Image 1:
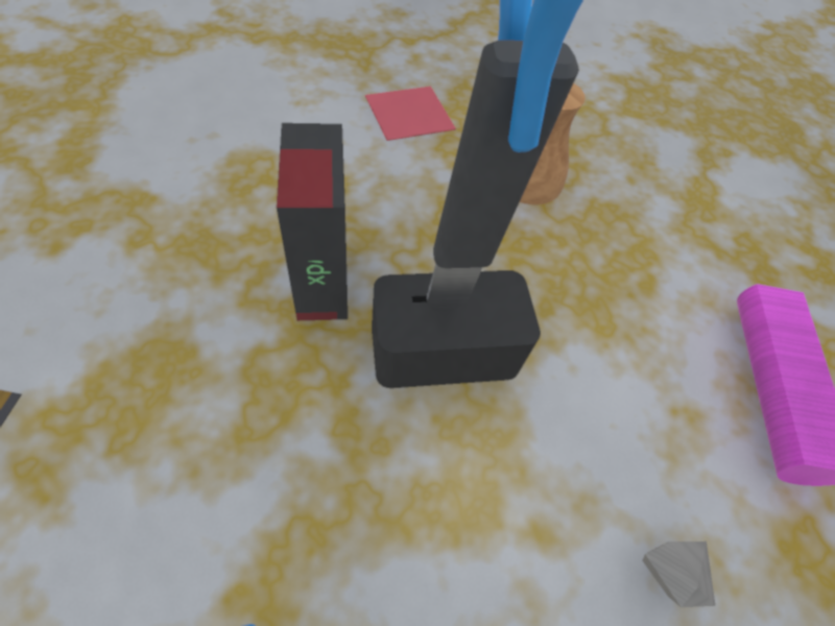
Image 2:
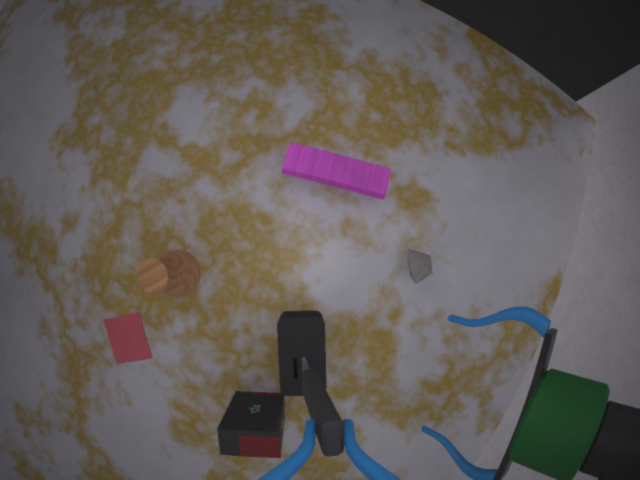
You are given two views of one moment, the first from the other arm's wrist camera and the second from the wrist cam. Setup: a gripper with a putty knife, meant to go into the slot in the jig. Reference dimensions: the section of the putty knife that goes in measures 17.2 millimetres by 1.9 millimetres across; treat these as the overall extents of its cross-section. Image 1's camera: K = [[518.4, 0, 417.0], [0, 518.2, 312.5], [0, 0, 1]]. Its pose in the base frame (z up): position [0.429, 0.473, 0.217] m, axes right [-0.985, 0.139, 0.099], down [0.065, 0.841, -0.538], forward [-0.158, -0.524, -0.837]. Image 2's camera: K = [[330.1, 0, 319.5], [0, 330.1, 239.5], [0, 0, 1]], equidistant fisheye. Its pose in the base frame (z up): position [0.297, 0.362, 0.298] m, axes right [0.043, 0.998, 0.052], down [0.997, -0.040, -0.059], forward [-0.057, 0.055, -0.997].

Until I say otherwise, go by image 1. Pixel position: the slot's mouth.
x=433, y=298

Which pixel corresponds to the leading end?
x=444, y=308

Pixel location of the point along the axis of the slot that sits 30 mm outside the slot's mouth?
x=443, y=254

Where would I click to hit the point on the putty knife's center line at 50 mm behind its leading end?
x=466, y=243

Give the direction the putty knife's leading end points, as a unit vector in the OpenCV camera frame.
[-0.11, 0.44, 0.89]

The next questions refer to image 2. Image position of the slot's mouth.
x=295, y=368

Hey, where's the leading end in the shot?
x=302, y=364

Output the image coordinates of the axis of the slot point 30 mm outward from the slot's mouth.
x=294, y=381

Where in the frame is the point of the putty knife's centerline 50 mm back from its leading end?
x=311, y=386

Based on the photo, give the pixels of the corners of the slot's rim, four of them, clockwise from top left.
x=292, y=357, x=297, y=357, x=297, y=378, x=293, y=378

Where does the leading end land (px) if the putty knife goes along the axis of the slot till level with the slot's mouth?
x=302, y=364

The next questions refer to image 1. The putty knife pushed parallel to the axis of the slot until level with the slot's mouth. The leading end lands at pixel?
x=443, y=309

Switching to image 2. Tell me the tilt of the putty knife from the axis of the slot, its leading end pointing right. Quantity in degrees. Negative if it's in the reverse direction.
-7

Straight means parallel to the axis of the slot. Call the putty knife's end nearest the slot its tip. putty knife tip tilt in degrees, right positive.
-7

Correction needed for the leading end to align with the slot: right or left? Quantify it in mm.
left, 6 mm

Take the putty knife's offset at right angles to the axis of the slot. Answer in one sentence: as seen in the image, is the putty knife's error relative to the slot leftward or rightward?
Its error is rightward.

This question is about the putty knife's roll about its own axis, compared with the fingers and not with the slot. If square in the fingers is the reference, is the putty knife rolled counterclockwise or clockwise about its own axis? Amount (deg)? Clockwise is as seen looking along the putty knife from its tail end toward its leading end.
0°

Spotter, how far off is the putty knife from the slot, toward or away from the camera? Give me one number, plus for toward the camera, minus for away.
+4 mm
